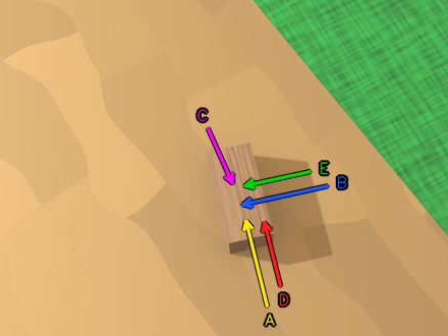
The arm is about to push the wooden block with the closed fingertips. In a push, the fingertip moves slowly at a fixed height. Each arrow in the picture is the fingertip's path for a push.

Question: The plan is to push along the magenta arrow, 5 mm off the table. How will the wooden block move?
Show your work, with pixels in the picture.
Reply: The push goes from [208, 128] to [232, 182].
In the picture, it goes mostly down.
The center of mass is at [240, 198].
The push's line passes through the center of mass.
Pushing down, through the center of mass, slides it with almost no turn.
Answer: It slides along with almost no turn.
